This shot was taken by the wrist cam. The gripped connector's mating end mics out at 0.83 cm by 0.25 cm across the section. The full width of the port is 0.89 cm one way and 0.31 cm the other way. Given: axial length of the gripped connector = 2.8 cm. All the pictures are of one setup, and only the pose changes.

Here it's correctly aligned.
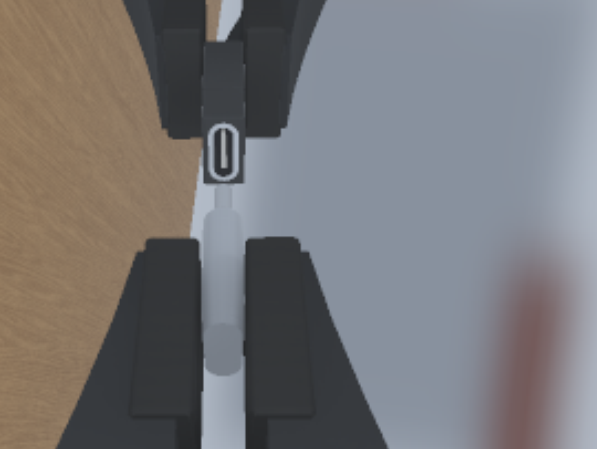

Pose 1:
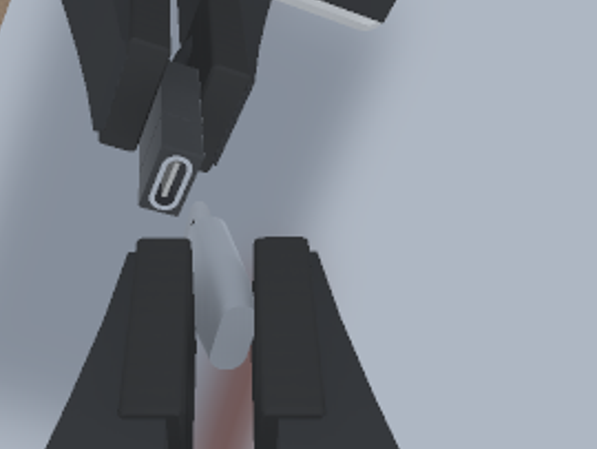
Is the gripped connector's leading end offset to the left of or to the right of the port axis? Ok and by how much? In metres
0.003 m right

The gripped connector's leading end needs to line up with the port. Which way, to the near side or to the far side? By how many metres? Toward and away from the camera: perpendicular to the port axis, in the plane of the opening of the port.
0.002 m to the near side

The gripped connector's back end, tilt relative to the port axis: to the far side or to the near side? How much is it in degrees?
13° to the near side

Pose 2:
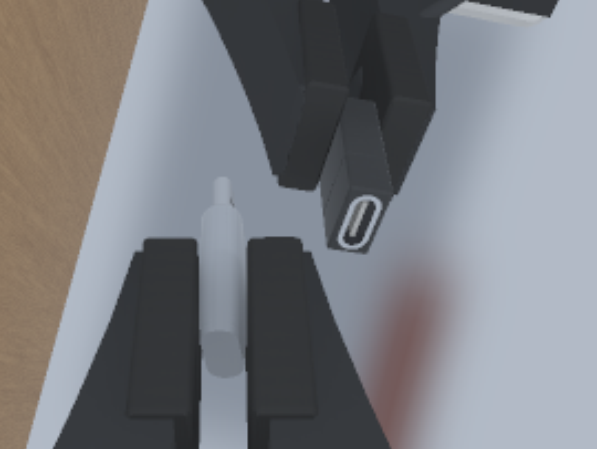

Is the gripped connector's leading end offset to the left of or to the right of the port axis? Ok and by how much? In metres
0.019 m left

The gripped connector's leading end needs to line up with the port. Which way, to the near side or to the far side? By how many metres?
0.008 m to the far side

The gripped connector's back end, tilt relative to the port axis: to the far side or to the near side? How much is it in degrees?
3° to the far side

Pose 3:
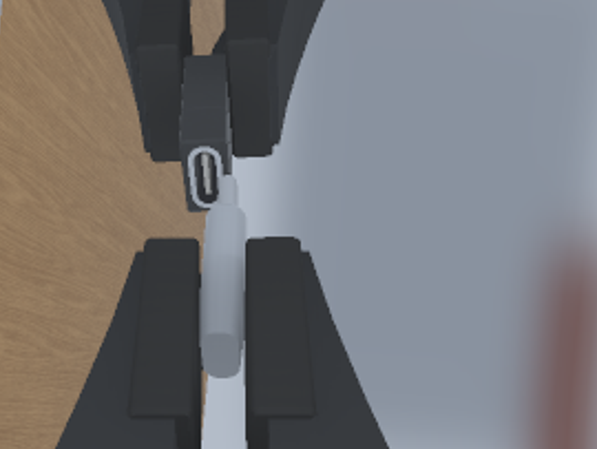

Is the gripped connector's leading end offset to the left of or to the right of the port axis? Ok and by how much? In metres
0.003 m right

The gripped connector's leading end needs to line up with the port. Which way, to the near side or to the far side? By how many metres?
0.002 m to the near side

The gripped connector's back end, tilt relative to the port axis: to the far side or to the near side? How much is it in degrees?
6° to the far side

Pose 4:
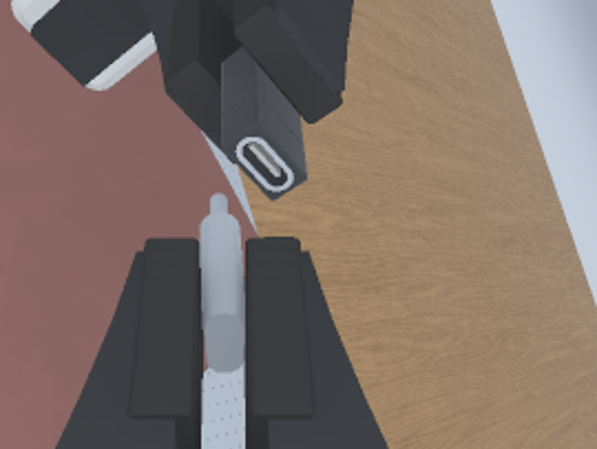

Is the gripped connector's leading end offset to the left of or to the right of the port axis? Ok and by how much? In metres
0.007 m left

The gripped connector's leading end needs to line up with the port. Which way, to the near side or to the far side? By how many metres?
0.007 m to the near side

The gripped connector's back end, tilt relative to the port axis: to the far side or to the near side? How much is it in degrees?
6° to the near side

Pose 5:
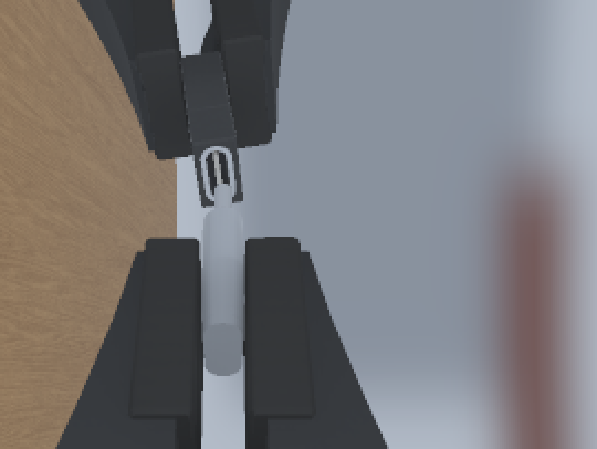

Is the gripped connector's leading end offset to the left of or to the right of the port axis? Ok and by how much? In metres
0.000 m

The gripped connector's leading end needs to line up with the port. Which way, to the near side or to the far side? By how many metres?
0.000 m

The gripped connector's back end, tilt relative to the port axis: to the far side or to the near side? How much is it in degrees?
3° to the near side

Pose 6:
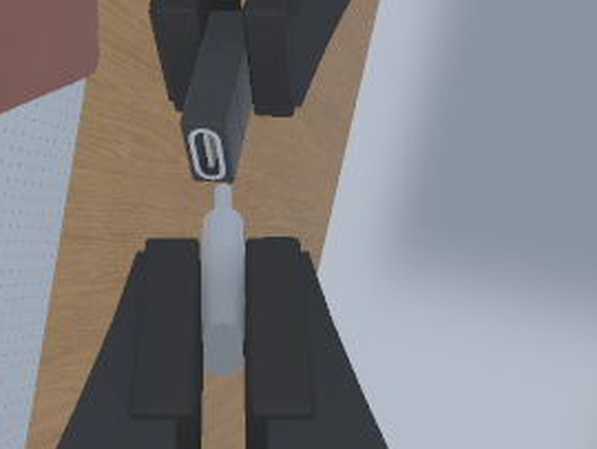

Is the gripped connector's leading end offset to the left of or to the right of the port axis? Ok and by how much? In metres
0.004 m right

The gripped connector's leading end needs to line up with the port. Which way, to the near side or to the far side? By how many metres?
0.002 m to the near side

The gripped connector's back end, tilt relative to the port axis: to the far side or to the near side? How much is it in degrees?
15° to the near side
